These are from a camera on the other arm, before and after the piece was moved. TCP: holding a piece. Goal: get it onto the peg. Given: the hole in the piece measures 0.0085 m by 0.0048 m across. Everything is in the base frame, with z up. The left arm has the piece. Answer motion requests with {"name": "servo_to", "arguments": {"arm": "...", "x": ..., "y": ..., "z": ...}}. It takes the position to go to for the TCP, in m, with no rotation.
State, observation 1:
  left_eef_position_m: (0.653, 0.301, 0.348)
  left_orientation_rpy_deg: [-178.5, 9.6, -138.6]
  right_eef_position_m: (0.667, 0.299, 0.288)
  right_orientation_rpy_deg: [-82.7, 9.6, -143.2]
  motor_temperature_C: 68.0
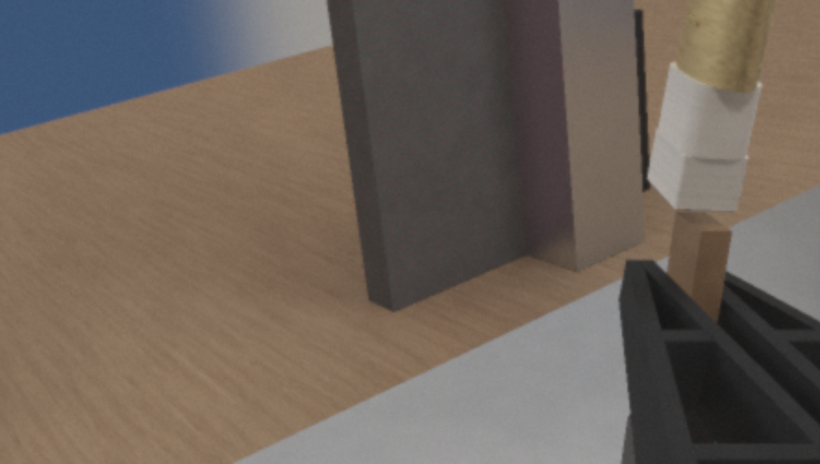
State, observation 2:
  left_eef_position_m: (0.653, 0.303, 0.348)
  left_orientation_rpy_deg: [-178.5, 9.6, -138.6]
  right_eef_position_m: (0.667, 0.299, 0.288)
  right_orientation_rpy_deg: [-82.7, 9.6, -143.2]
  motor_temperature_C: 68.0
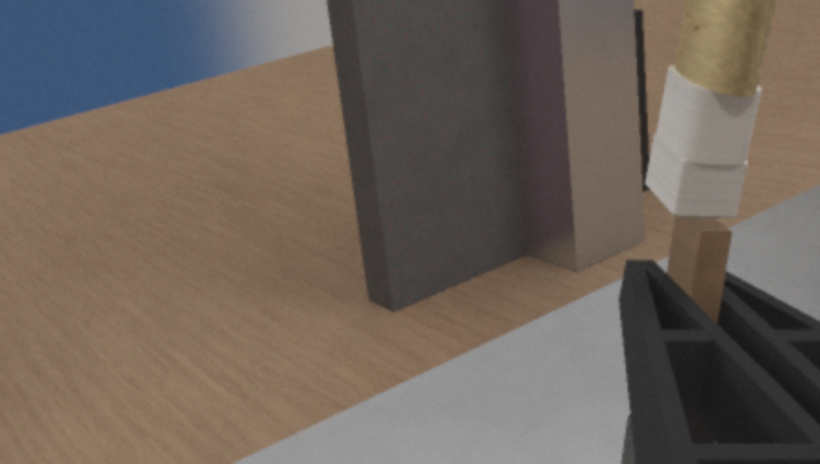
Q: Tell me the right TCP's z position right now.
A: 0.288
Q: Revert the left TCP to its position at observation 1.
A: {"name": "servo_to", "arguments": {"arm": "left", "x": 0.653, "y": 0.301, "z": 0.348}}
